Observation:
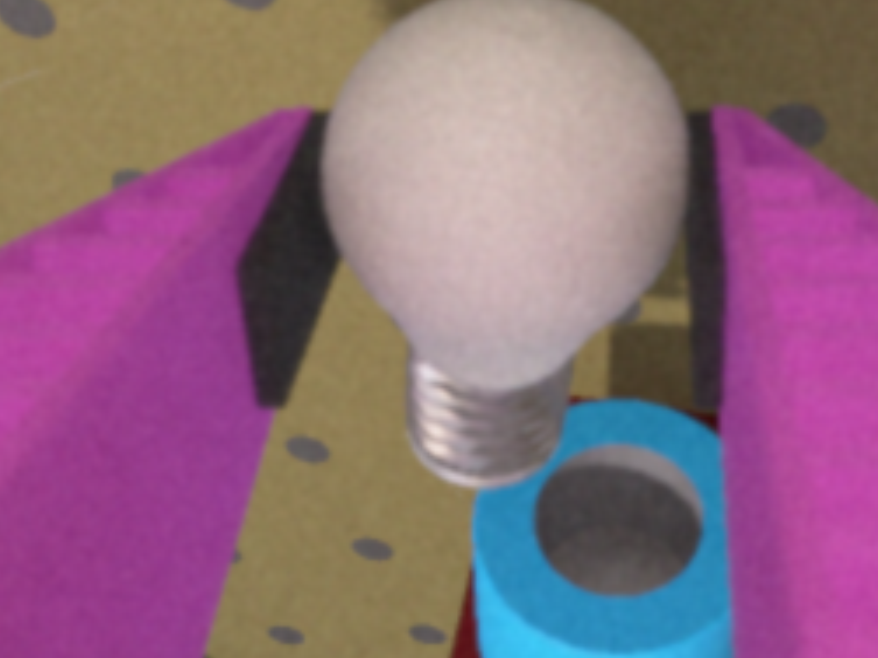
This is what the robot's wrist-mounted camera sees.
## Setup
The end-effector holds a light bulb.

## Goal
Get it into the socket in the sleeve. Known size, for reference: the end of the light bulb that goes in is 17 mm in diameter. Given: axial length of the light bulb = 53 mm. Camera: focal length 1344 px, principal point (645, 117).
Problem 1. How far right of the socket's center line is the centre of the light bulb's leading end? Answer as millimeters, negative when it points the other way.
-14.3
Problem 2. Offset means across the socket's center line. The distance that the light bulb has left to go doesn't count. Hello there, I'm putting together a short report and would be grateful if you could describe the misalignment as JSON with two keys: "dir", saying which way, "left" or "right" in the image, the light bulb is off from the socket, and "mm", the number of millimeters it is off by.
{"dir": "left", "mm": 14.3}
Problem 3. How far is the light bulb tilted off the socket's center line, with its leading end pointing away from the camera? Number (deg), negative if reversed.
-2
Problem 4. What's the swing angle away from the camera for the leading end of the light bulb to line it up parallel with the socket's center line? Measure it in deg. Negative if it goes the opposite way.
2
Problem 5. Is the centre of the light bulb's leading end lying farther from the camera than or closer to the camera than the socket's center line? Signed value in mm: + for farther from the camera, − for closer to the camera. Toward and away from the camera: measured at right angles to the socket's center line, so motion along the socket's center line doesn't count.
5.9
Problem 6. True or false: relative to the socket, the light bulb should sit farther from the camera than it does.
False
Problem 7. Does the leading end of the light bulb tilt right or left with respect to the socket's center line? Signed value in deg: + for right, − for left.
-5
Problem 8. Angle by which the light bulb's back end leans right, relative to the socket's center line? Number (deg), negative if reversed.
5
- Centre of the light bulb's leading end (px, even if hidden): (484, 424)
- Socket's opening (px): (618, 517)
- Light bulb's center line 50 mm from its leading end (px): (520, 50)
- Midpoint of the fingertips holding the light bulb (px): (515, 171)
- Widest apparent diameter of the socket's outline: 171 px
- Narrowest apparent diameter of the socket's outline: 151 px
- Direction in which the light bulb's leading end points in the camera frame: [-0.13, 0.76, 0.64]
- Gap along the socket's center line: 8.9 mm
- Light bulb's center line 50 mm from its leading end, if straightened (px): (465, 59)
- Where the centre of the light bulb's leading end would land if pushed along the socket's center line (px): (487, 472)
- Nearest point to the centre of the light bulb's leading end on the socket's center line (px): (621, 470)
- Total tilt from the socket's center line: 5°
